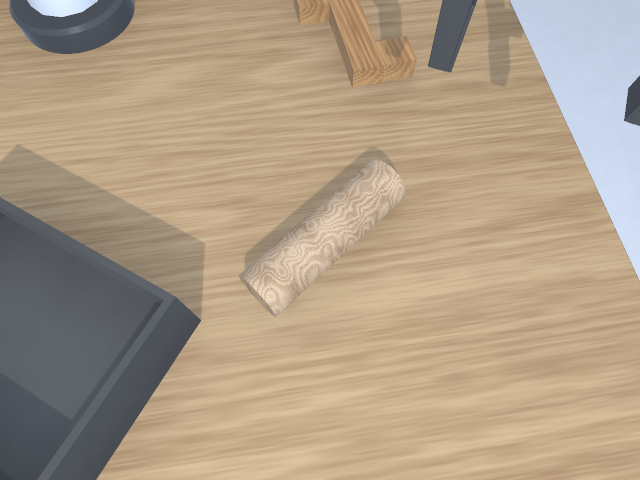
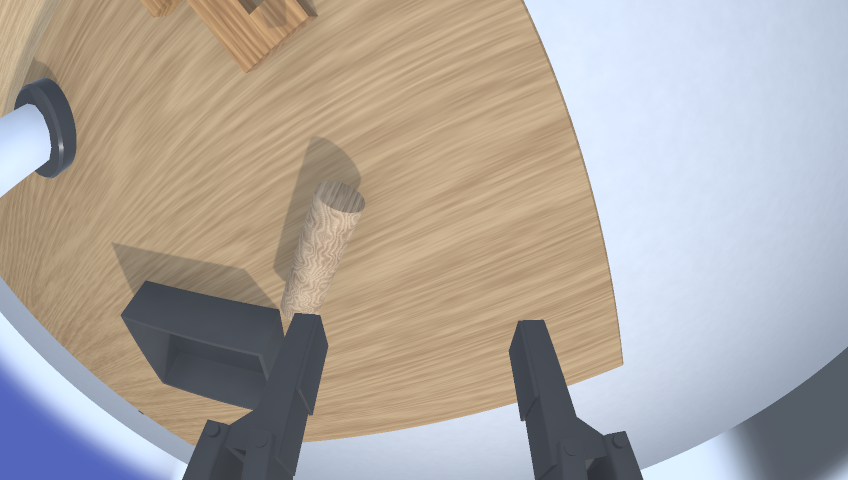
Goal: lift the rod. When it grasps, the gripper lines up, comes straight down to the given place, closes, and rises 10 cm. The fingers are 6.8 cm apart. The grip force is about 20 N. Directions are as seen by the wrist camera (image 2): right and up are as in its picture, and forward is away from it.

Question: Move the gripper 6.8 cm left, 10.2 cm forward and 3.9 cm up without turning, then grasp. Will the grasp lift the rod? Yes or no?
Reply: Yes

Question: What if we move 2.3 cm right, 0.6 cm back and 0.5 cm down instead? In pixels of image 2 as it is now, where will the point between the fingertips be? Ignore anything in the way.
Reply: (486, 353)

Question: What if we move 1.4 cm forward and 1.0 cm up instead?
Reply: (419, 302)

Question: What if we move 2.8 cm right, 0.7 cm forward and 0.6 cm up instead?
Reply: (493, 314)

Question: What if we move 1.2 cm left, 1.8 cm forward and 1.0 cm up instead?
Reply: (388, 300)

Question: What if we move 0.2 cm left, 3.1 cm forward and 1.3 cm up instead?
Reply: (416, 288)

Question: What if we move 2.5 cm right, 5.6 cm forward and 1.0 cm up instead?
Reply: (469, 286)

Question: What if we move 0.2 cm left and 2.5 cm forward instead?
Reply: (415, 321)

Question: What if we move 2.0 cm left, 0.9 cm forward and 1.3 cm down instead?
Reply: (367, 360)
